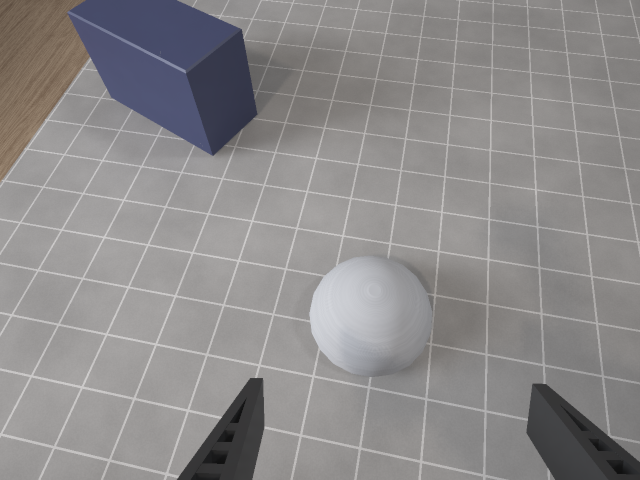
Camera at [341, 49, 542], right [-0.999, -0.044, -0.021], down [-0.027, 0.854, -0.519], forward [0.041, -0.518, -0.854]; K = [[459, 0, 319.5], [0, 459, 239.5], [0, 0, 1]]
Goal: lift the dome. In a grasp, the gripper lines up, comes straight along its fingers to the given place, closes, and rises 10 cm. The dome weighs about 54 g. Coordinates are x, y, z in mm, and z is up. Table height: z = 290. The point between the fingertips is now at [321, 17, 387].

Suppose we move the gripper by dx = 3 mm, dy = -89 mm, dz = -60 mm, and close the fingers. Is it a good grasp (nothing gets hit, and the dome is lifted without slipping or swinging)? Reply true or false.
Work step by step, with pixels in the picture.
Open fingertips: [290, 255] and [449, 257]
Their height above the table: 37 mm
Way in: clear.
The fingers overlap it by 5 mm from their tips.
They meet a corner or a slope.
That's too steep for friction to hold.
Answer: false
